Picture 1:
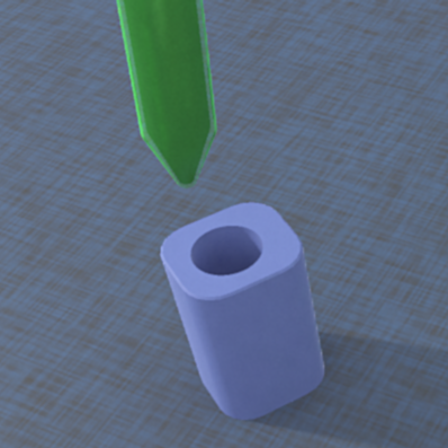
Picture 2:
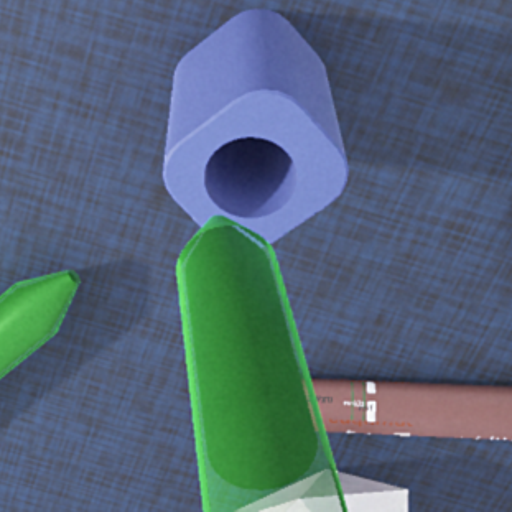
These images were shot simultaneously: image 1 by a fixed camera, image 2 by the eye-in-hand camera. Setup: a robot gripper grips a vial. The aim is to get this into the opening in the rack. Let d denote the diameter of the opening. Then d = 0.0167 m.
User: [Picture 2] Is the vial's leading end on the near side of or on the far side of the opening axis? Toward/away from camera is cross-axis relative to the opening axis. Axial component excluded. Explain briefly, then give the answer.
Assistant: Picture 2: tip at [218, 224], opening at [250, 178]
Picture 1: tip at [186, 182], opening at [226, 250]
Let g be the gap along the axis, d the offset away from picture 2's camera, and s the offset to the right in picture 2
s ≈ -5.6 mm
In picture 2 it looks 7.4 mm out along the axis: 0.47 g + 0.88 d + 0.03 s = 7.4
In picture 1 it looks 15.8 mm out along the axis: 0.75 g - 0.61 d - 0.25 s = 15.8
Solving: g = 18.3 mm, d = -1.2 mm
=> near side
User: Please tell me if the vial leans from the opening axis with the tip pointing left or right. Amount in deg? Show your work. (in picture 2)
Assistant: Tip at [218, 224]
50 mm back along its center line: [259, 432]
If it were straight, that would be at [216, 438]
The difference has a component of 43.3 px right
At about 8.4 px/mm, that's 43.3 / 8.4 = 5.2 mm
Its back end leans asin(5.2 / 50) = 6° that way, so its tip points left
=> left, 6°
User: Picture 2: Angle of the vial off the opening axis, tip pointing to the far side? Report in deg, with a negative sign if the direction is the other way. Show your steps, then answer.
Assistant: If it were straight, the vial would be seen about 31° from end-on
It's seen about 30° from end-on
Its back end leans 31 - 30 = 1° to the near side, so its tip points to the far side
=> 1
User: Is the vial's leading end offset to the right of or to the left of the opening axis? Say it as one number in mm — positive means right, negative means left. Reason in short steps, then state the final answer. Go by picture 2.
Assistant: Tip at [218, 224], opening at [250, 178]
Gap along the axis ≈ 18.2 mm
Pushed straight in, it lands at [218, 172]
Its miss has a component of 31.2 px left
Scale that way ≈ 5.59 px/mm
Offset = 31.2 / 5.59 = 5.6 mm
=> -5.6
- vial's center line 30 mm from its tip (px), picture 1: [168, 58]
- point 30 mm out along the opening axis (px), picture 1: [199, 142]
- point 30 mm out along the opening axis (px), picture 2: [254, 270]
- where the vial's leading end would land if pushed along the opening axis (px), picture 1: [204, 245]
